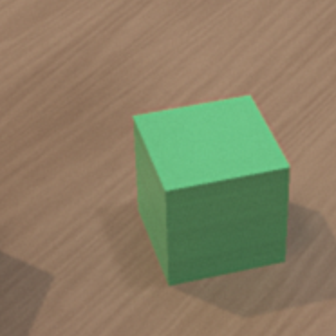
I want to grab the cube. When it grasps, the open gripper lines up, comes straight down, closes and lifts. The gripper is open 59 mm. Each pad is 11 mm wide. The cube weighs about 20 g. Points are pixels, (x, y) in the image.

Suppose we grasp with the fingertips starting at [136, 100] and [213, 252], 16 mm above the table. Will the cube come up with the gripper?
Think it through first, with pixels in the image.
Way in: clear.
The fingers overlap it by 12 mm from their tips.
Width at the pads: 28 mm
Once gripped, the pads press on it head-on.
Weight: about 20 g
Center of mass: [209, 189], 7 mm horizontally from the middle of where it's gripped
The pads can hold that.
Answer: Yes
